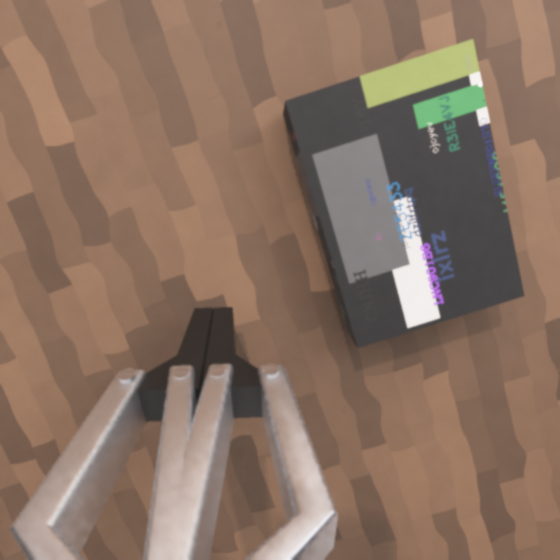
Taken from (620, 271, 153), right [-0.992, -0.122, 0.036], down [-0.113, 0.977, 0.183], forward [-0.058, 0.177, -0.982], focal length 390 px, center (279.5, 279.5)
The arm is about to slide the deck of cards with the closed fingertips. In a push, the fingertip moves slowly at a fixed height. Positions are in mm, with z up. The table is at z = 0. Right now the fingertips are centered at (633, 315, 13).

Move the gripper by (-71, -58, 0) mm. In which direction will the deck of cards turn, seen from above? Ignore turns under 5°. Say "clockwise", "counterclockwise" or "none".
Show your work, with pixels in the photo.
The push goes from (215, 321) to (432, 186).
In the photo, it goes mostly right.
The center of mass is at (402, 204).
The push's line passes through the center of mass.
Pushing right, through the center of mass, slides it with almost no turn.
Answer: none

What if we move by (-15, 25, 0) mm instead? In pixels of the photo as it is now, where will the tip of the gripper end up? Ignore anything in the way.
(248, 387)

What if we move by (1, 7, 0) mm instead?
(210, 339)

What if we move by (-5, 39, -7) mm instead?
(221, 410)
